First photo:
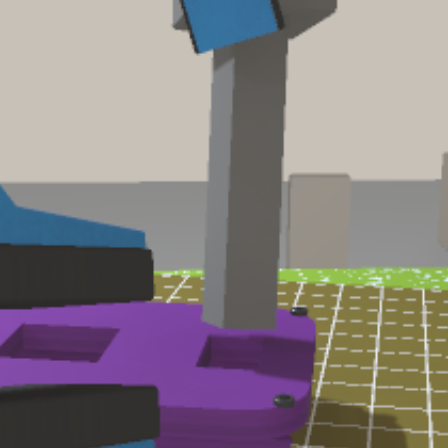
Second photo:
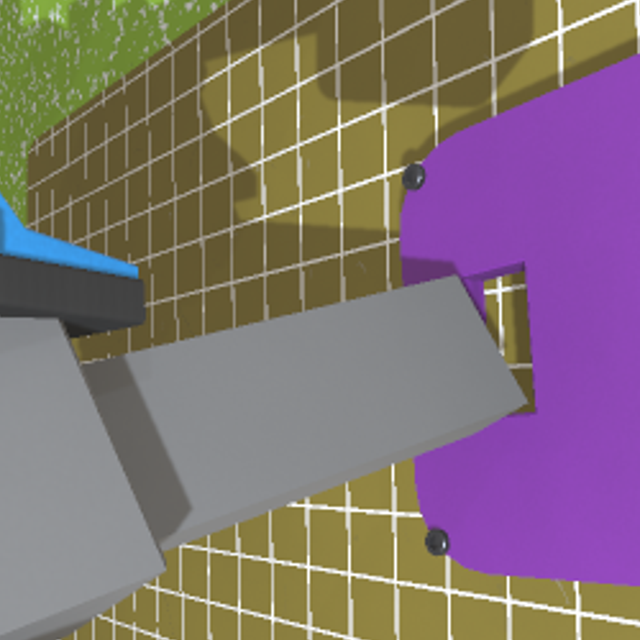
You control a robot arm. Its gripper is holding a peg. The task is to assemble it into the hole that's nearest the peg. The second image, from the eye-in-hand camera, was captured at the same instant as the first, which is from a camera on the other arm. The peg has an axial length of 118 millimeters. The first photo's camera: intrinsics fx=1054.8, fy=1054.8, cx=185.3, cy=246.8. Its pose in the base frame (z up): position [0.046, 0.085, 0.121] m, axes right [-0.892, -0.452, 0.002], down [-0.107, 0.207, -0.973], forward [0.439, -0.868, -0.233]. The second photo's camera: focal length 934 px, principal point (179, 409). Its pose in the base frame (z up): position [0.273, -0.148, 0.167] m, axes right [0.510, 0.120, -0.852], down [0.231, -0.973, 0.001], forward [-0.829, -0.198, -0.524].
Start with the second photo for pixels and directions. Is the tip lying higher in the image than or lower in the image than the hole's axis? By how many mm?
2.7 mm lower
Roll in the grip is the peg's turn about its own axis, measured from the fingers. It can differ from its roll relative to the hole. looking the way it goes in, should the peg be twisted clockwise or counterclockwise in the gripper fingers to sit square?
clockwise
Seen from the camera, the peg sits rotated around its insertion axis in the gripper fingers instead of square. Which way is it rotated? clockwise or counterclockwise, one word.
counterclockwise
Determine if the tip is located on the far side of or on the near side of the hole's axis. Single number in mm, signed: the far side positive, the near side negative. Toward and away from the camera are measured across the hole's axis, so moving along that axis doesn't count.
0.5
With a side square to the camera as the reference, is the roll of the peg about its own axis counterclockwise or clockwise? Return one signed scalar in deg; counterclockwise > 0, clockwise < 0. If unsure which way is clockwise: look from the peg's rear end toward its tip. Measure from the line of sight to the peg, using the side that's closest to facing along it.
14
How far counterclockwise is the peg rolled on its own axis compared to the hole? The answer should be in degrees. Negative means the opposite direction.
20
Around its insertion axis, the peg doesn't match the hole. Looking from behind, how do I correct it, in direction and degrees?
Clockwise by 20°
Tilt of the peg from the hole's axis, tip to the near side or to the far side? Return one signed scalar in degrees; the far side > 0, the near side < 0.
2
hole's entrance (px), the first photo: (232, 350)
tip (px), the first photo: (237, 325)
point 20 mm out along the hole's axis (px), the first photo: (233, 279)
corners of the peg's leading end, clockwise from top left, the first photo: (201, 320), (250, 322), (275, 330), (223, 328)
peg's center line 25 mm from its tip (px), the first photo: (241, 233)
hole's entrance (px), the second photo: (493, 342)
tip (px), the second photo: (465, 355)
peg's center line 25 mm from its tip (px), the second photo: (366, 386)
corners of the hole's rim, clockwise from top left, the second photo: (456, 278), (522, 260), (533, 411), (465, 418)
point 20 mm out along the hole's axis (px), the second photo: (415, 337)
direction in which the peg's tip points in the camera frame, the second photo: [0.82, -0.23, 0.52]
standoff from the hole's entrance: 6.5 mm
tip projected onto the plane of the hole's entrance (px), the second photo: (489, 356)
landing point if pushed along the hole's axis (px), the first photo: (237, 348)
